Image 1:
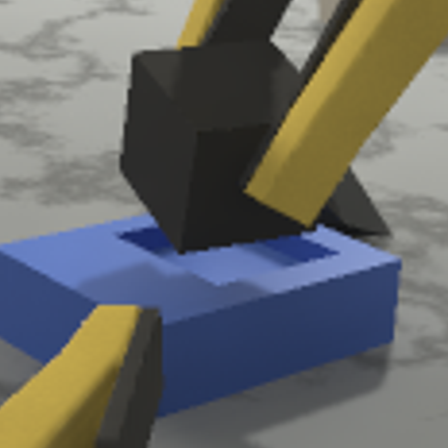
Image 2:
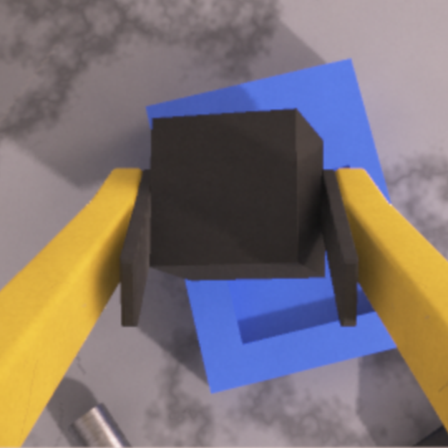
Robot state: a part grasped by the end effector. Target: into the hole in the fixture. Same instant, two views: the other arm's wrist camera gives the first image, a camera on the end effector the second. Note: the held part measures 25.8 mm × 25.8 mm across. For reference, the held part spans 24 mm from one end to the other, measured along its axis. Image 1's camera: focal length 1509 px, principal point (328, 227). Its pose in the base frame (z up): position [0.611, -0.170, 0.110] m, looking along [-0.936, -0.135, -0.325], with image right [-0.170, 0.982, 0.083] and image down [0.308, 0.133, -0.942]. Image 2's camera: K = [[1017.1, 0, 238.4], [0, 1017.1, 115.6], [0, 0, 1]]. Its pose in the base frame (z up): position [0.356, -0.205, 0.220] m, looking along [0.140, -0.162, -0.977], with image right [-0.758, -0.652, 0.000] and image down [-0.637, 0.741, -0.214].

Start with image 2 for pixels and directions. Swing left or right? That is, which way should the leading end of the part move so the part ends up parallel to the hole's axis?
left
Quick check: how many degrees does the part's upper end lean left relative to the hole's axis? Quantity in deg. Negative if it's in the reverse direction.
16
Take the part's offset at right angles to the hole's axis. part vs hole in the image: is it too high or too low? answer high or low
high
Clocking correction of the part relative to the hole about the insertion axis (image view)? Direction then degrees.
CCW 14 deg
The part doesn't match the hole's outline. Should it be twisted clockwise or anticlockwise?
anticlockwise
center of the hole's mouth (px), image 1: (227, 244)
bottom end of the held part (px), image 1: (216, 201)
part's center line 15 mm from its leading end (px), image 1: (228, 127)
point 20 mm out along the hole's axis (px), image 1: (234, 138)
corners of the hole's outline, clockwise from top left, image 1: (112, 234), (234, 208), (341, 253), (218, 285)
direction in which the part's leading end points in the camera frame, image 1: [-0.18, 0.82, 0.55]
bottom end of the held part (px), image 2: (257, 210)
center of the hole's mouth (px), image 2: (296, 252)
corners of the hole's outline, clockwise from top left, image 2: (207, 198), (349, 164), (388, 308), (242, 344)
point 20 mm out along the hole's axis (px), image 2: (303, 243)
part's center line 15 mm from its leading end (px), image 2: (235, 196)
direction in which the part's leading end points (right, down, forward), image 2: [0.27, 0.25, 0.93]
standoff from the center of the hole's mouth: 11.5 mm
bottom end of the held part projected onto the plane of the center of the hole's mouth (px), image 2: (256, 217)
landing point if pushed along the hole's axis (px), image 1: (212, 263)
